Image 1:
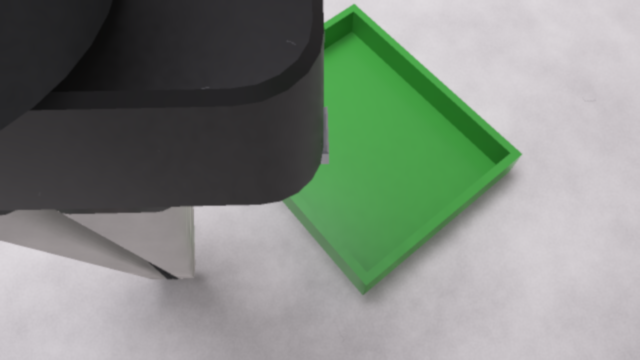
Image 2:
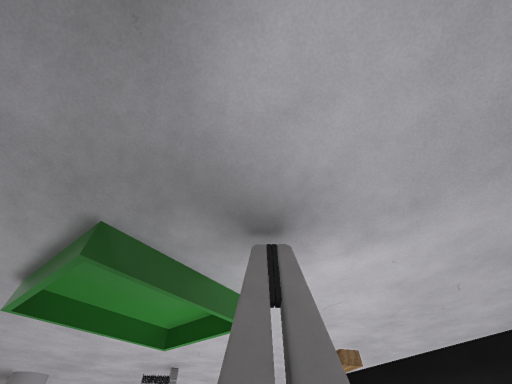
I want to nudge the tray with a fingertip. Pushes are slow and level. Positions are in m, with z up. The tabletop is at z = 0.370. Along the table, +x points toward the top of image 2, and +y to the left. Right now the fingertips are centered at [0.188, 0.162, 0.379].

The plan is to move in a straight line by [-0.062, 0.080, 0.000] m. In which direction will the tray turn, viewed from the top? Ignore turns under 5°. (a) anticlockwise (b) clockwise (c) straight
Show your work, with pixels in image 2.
The push goes from [271, 247] to [150, 300].
In image 2, it goes mostly left.
The center of mass is at [143, 299]. Projected to the push's height, it's at [142, 303].
The push's line passes through the center of mass.
Pushing left, through the center of mass, slides it with almost no turn.
Answer: c
